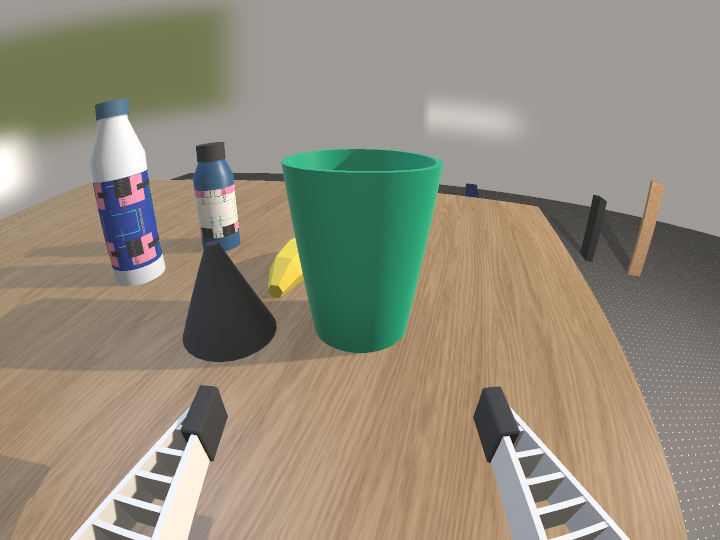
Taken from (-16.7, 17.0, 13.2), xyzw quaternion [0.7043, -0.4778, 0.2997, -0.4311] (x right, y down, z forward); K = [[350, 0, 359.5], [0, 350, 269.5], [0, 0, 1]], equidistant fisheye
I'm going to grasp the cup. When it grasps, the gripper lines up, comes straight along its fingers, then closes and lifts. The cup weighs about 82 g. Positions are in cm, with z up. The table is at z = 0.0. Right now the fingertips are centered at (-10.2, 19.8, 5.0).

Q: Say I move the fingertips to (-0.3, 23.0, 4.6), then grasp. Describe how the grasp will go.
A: It's held firmly, and lifts cleanly.
